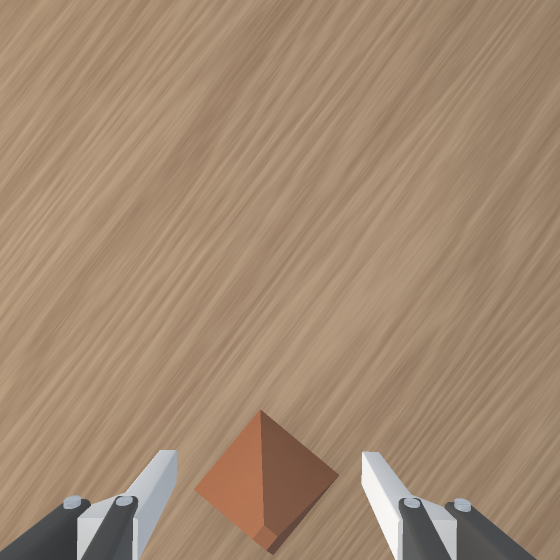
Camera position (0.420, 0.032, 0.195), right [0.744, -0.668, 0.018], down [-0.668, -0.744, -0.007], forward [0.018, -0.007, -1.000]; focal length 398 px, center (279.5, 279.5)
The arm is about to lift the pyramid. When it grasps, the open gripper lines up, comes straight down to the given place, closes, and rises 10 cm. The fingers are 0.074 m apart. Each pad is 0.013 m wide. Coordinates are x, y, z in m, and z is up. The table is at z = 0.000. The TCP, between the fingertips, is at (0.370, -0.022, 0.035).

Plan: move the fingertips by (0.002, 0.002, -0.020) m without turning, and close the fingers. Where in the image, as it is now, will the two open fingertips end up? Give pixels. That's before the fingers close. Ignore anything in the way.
(188, 440) and (352, 442)

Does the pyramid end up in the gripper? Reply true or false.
false

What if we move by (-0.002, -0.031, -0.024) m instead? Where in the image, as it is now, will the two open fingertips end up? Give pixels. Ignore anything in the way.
(231, 495) and (391, 496)

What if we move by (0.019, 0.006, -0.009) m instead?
(206, 415) and (381, 417)
